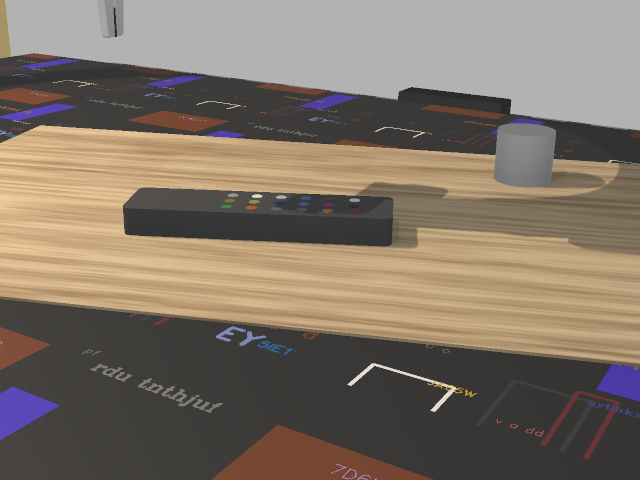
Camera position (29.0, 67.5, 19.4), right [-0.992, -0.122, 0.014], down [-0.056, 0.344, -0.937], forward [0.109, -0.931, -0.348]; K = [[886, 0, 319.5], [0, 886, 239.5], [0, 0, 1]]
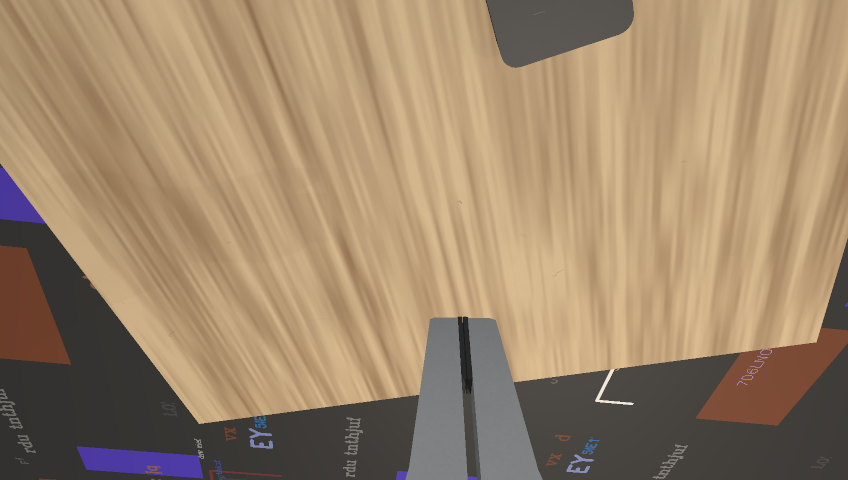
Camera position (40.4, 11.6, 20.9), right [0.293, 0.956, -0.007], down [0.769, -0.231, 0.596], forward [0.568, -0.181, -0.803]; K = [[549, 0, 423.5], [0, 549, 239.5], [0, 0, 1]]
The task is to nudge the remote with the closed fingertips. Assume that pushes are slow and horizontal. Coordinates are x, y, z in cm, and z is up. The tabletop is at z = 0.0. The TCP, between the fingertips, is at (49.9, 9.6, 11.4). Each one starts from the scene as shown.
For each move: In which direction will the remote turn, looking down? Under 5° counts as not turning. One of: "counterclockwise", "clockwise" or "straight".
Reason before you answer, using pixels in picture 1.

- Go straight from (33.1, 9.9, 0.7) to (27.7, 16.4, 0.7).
Center of mass: (260, 215)
Path: (359, 202) to (439, 239)
Looking along the push, its line passes 7.4 cm left of the center of mass.
Pushing on the left turns it clockwise.
Answer: clockwise

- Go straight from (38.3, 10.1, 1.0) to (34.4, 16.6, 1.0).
Center of mass: (260, 215)
Path: (283, 195) to (328, 230)
Looking along the push, its line passes 2.8 cm left of the center of mass.
Pushing on the left turns it clockwise.
Answer: clockwise
